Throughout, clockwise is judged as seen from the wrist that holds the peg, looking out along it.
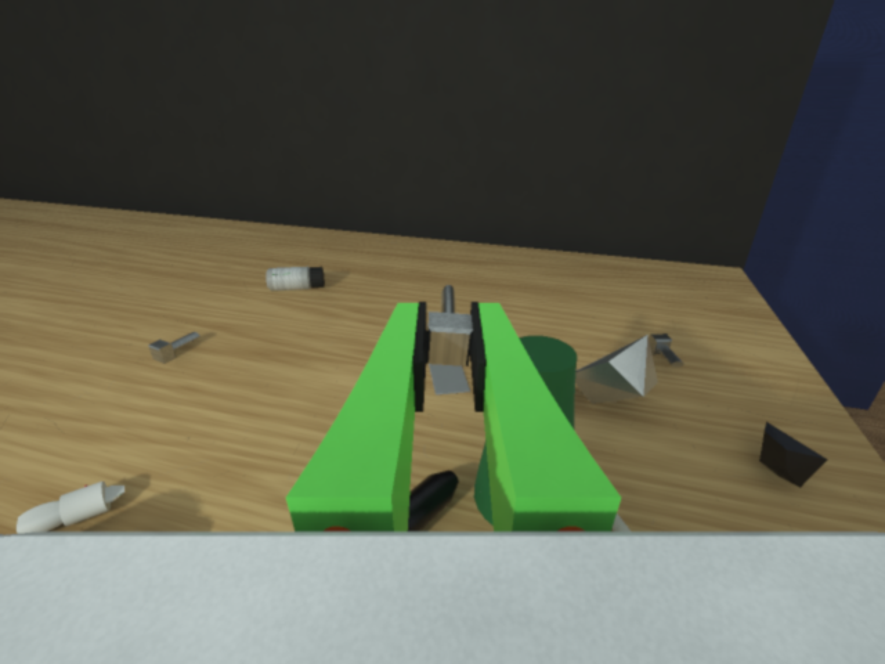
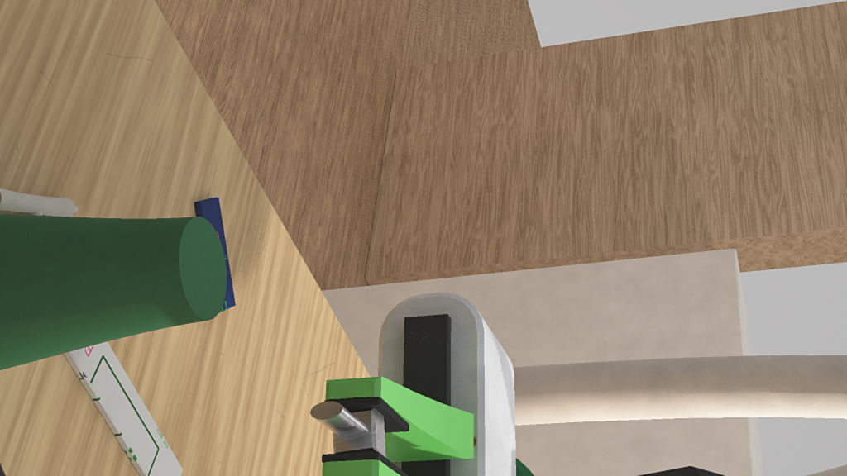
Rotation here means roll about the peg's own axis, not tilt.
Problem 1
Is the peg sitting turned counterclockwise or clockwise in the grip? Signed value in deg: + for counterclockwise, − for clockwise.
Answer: -5
